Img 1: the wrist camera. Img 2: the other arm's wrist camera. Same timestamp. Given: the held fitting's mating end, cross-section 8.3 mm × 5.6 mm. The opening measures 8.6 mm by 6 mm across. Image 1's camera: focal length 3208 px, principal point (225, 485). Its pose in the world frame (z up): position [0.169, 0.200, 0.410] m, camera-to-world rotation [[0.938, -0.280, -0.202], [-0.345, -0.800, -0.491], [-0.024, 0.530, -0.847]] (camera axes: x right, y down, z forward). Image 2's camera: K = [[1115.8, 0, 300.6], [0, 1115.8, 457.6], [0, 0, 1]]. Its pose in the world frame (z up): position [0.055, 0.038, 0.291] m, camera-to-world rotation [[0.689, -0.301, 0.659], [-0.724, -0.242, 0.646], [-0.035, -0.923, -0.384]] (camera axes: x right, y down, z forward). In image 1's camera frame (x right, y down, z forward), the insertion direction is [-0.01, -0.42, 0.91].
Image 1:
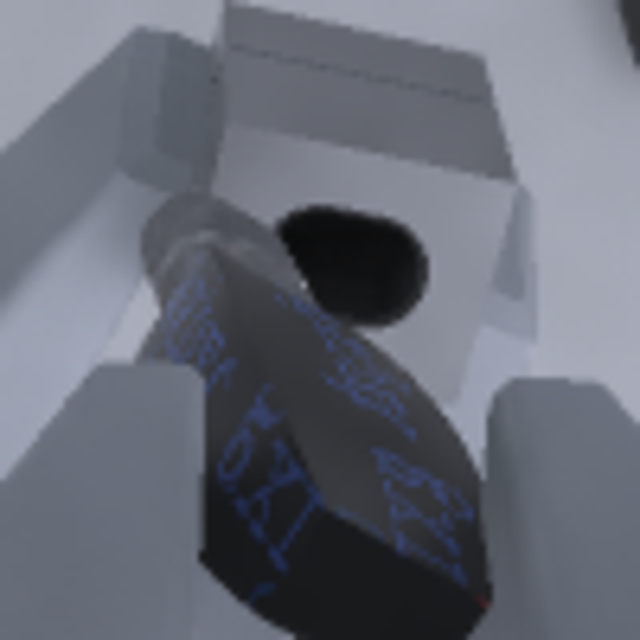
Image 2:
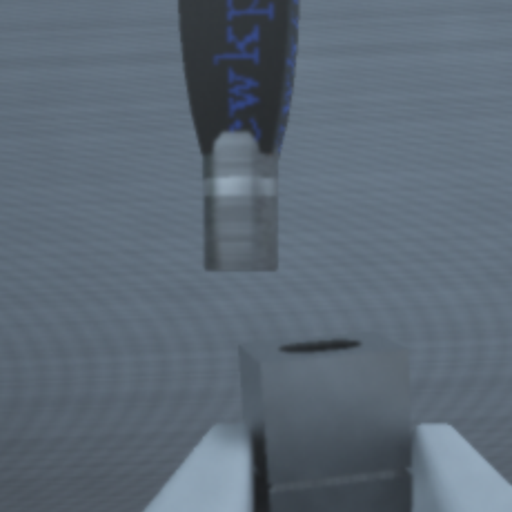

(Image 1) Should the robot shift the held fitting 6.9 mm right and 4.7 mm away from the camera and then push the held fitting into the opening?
No. Tilt the held fitting's rear end 7 degrees left and 5 degrees away from the camera, pivoting on its tip. Twist it 21 degrees counterclockwise, as seen from its rear end. Then make that move, and slide it straight in.

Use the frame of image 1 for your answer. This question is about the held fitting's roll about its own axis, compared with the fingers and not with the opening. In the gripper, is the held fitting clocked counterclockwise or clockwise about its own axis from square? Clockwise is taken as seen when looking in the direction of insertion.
clockwise
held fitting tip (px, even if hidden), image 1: (214, 255)
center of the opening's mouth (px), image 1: (343, 267)
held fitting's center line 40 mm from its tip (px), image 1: (333, 519)
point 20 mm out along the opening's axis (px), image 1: (361, 414)
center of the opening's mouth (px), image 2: (319, 346)
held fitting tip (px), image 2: (241, 271)
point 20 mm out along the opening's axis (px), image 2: (310, 162)
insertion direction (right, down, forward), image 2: [0.06, 0.96, 0.27]
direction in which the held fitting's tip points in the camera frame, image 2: [0.00, 0.99, 0.14]
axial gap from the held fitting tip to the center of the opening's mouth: 8.8 mm
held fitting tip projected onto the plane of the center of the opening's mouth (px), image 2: (246, 349)
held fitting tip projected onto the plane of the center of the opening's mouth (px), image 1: (213, 197)
